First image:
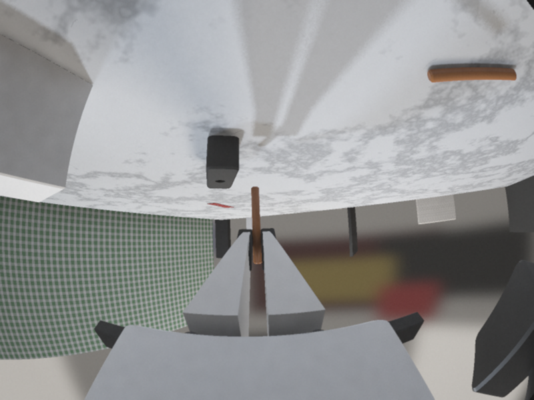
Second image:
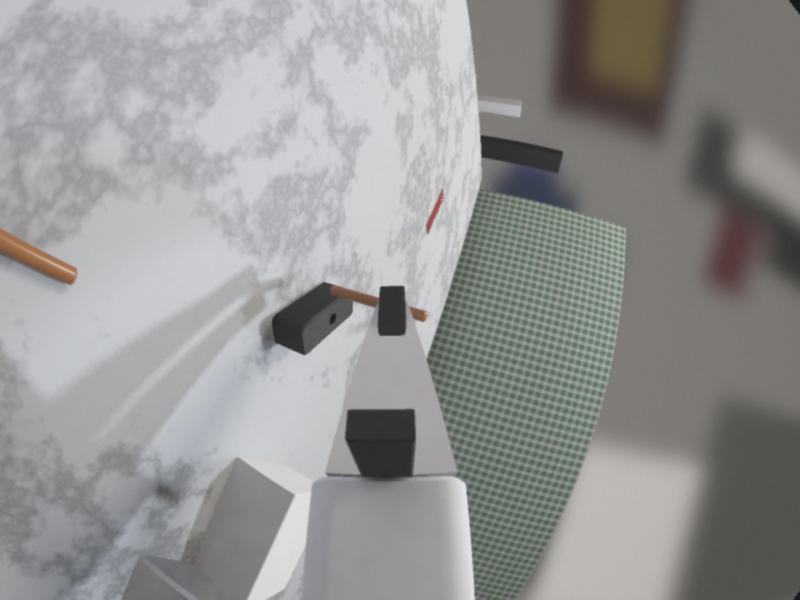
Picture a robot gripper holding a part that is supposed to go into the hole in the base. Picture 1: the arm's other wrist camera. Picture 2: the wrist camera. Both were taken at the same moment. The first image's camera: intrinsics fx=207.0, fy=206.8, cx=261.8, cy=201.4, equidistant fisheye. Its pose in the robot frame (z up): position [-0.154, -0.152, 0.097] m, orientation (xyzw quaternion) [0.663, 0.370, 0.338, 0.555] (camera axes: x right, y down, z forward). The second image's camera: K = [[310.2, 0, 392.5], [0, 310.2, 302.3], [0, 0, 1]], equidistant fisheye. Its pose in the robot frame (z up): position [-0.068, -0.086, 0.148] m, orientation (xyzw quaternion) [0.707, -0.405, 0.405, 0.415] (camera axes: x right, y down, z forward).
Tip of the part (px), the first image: (255, 186)
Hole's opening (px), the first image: (220, 181)
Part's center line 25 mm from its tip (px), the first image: (256, 223)
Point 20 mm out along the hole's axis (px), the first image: (220, 209)
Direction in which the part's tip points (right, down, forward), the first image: [-0.04, -0.99, 0.15]
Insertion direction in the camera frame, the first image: [-0.04, -0.99, 0.15]
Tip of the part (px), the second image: (332, 289)
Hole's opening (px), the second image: (333, 319)
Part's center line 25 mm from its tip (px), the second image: (374, 301)
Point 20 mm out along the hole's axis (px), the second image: (362, 329)
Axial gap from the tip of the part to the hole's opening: 5.1 mm
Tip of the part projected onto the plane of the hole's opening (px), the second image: (325, 287)
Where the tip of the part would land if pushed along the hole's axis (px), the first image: (254, 179)
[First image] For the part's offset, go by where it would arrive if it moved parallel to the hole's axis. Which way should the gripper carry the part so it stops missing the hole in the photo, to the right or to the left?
It should carry it to the left.
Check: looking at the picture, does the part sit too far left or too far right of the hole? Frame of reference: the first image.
Too far right
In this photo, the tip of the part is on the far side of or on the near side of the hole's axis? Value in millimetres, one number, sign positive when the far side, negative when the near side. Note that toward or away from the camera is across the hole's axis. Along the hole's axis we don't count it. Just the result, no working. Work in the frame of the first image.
-3.2
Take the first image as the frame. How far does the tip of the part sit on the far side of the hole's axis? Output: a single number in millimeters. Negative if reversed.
-3.2
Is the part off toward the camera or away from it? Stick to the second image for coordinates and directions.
toward
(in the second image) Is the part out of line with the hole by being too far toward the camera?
Yes
